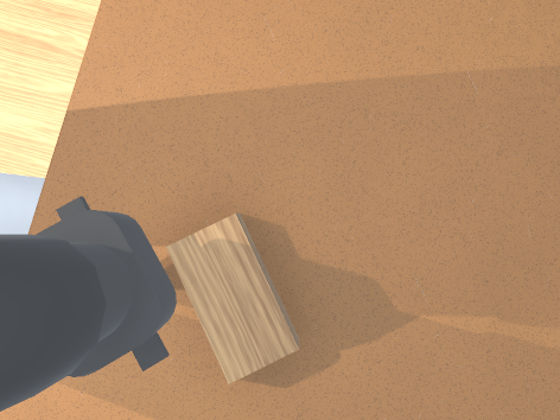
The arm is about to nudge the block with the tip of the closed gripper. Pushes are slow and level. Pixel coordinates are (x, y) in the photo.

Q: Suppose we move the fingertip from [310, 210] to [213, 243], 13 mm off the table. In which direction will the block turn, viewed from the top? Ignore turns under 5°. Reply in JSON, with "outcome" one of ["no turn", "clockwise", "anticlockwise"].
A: {"outcome": "anticlockwise"}
